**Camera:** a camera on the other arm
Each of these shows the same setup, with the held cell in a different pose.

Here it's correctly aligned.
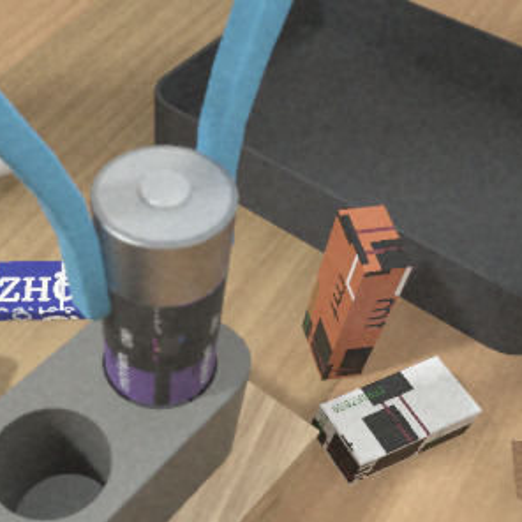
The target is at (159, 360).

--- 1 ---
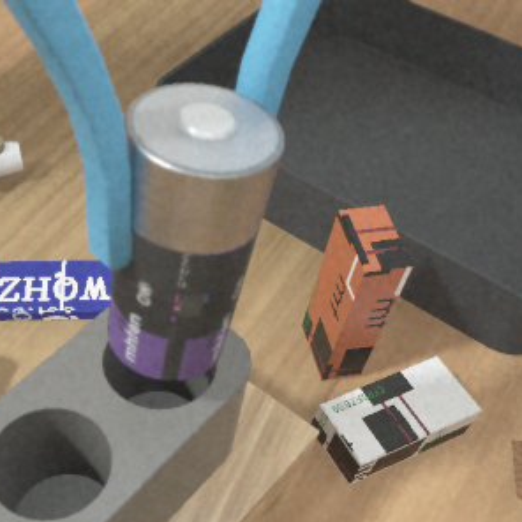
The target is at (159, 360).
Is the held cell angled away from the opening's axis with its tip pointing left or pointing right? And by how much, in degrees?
6° left
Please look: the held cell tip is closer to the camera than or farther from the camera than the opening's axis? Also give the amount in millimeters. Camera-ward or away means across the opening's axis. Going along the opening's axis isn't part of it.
2 mm closer
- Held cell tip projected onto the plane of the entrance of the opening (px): (164, 367)
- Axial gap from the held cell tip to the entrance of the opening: 13 mm

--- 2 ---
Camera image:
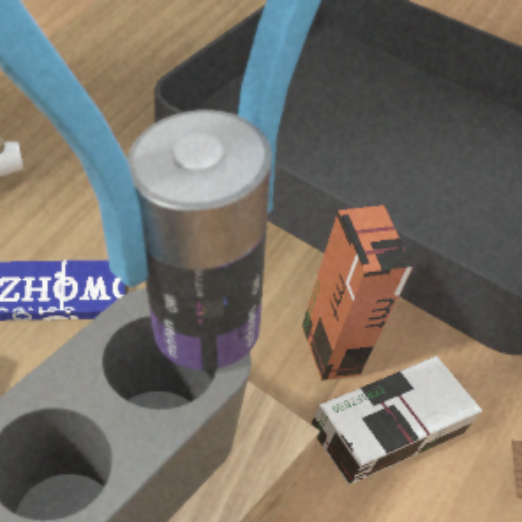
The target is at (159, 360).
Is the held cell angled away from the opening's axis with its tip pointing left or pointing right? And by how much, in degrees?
6° right
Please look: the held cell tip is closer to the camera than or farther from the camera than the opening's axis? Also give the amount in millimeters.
10 mm farther
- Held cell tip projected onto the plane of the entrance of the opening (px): (205, 331)
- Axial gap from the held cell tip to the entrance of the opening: 2 mm

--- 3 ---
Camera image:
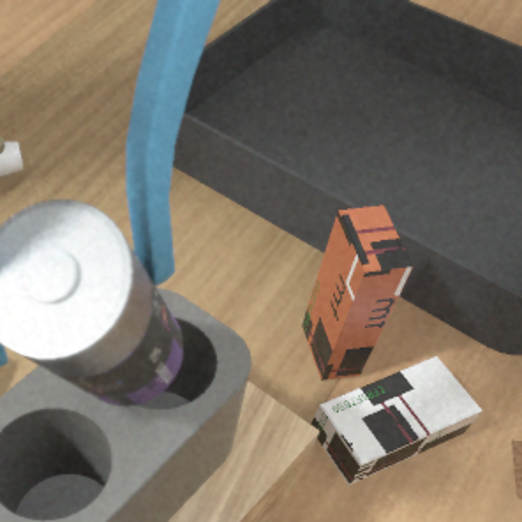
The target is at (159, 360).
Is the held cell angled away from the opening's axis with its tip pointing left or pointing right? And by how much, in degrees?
12° right
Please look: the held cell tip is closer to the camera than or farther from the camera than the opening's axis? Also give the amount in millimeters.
2 mm closer
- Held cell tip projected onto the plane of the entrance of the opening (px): (128, 367)
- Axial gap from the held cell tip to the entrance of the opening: 7 mm

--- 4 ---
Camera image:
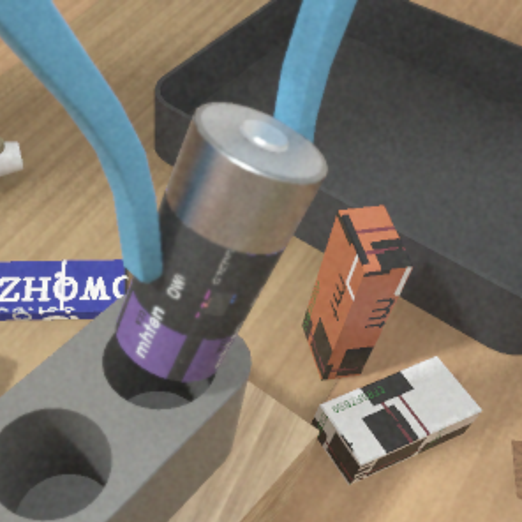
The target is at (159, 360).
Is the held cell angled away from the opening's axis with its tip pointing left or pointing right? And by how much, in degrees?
18° left
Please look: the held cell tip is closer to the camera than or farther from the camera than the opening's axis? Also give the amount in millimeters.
1 mm farther
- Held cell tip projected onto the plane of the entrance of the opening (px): (168, 358)
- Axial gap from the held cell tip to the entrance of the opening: 7 mm

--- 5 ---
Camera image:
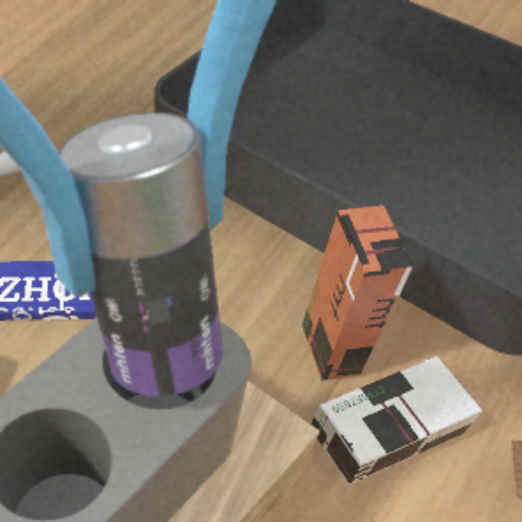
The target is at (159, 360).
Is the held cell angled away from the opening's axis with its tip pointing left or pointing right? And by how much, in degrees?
10° right
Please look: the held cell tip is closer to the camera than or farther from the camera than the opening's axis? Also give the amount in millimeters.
3 mm closer
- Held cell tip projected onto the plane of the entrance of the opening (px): (165, 372)
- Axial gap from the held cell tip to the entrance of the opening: 6 mm

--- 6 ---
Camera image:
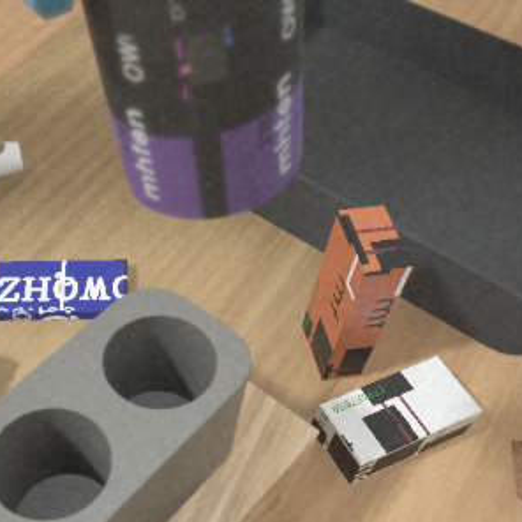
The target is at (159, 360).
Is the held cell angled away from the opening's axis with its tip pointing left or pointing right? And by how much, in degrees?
11° right
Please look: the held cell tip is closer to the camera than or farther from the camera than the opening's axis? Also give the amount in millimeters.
9 mm closer
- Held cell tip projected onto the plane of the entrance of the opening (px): (189, 395)
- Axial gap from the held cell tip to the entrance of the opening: 64 mm

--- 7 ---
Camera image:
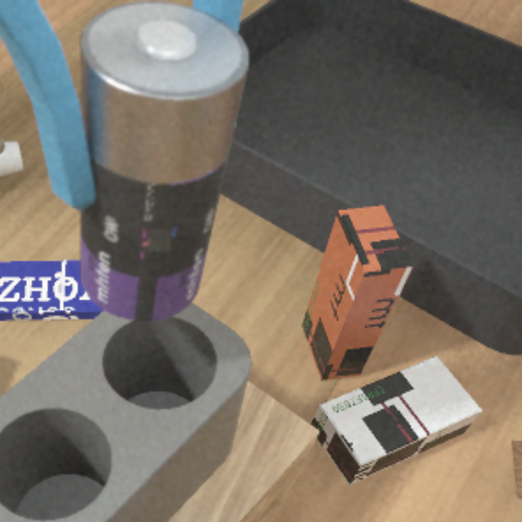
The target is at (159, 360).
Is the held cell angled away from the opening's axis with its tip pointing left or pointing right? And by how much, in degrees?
5° left
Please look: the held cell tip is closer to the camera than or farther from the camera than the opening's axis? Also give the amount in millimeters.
7 mm farther
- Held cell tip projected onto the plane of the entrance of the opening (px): (141, 337)
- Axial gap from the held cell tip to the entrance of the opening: 22 mm
